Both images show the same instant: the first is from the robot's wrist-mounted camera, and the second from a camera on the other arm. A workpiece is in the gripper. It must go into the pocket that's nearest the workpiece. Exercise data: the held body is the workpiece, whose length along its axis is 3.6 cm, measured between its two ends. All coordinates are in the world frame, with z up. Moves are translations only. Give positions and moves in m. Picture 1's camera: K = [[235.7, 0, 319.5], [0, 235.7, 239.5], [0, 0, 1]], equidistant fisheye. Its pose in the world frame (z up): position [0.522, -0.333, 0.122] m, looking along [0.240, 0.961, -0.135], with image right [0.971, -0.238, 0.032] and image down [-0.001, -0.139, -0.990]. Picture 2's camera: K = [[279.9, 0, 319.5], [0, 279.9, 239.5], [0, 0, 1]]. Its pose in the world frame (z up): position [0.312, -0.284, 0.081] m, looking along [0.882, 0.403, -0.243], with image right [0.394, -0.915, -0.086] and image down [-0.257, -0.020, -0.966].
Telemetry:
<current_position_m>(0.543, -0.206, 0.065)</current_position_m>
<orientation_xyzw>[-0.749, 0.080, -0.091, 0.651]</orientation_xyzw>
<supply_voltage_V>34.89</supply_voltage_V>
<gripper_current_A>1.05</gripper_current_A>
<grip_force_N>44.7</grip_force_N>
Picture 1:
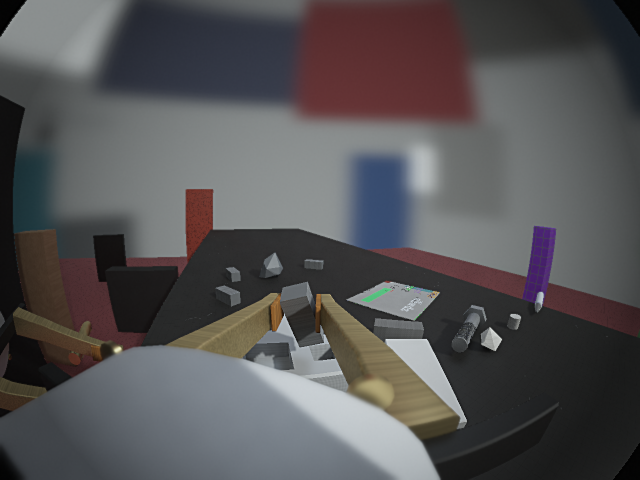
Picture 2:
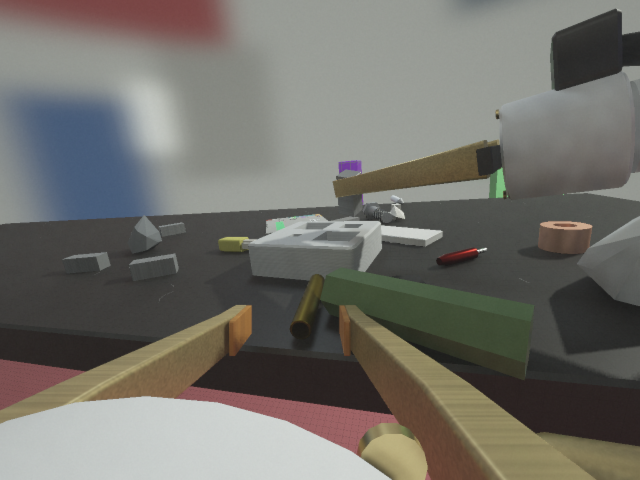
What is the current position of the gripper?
(0.543, -0.206, 0.065)
